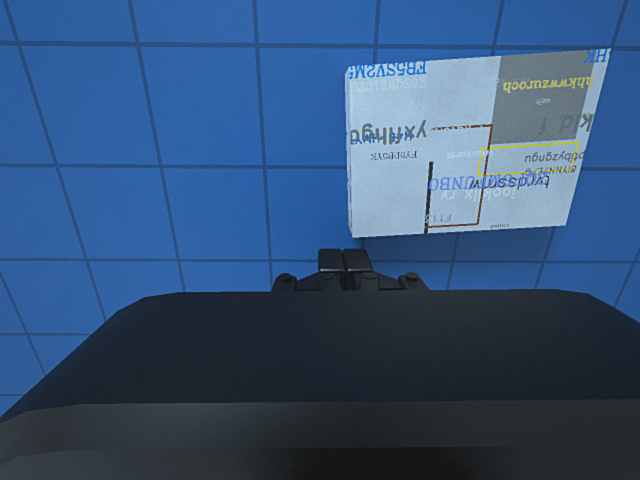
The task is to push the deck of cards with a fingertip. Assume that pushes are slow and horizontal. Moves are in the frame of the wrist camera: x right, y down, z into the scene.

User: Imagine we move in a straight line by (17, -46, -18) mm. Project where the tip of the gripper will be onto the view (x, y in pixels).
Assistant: (386, 164)

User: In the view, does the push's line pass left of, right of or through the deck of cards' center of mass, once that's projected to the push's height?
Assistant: Left of it

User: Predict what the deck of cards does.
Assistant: It slides, and turns clockwise by about 35° (seen from above).

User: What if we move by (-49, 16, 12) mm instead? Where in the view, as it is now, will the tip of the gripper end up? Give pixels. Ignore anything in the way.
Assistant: (242, 300)

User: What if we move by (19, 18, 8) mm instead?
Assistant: (378, 306)
